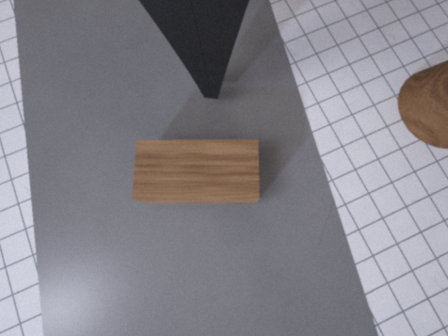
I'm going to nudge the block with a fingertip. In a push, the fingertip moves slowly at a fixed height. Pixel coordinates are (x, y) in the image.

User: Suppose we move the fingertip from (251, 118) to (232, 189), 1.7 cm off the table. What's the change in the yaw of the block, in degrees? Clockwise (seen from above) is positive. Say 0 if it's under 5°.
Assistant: 42
